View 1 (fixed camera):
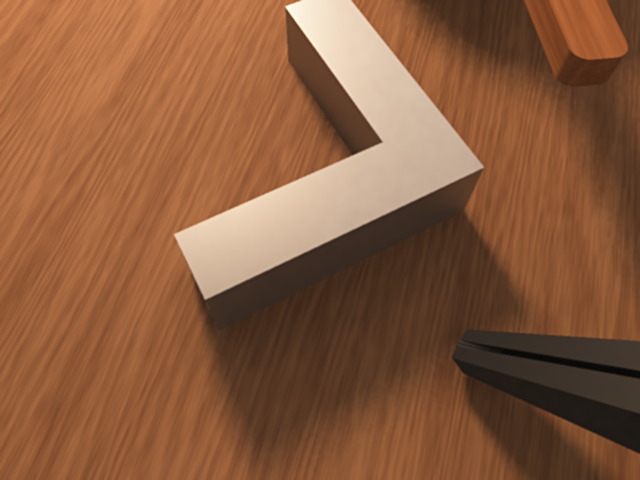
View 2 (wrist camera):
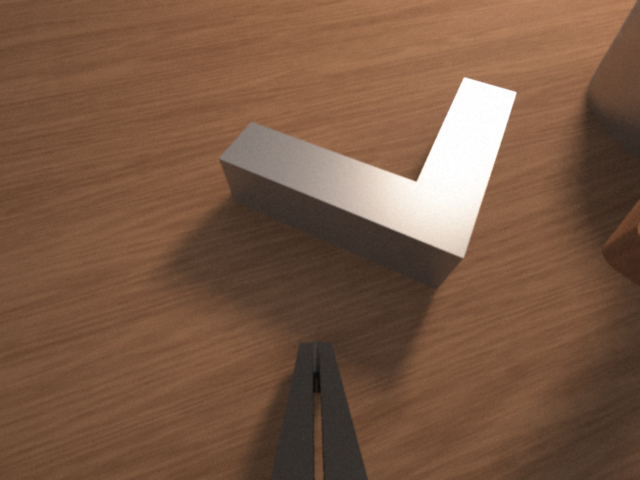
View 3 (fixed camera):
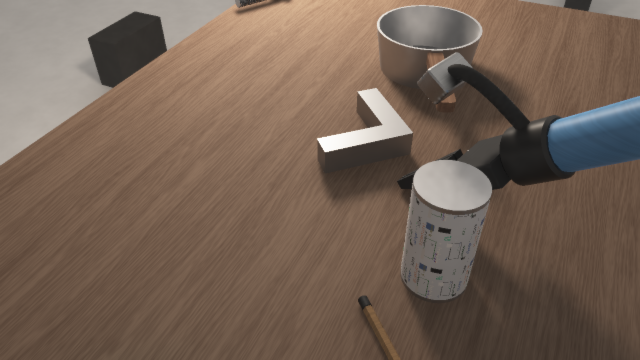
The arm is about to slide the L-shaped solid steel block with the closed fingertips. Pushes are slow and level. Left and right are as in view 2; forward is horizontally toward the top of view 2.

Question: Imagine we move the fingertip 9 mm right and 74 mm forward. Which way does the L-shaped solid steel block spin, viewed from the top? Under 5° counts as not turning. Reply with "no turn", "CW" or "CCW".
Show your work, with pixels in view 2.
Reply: The push goes from (315, 350) to (332, 206).
In view 2, it goes mostly up.
The center of mass is at (393, 182). Projected to the push's height, it's at (389, 195).
The push's line passes left of the center of mass.
Pushing up, left of the center of mass, turns it clockwise.
Answer: CW
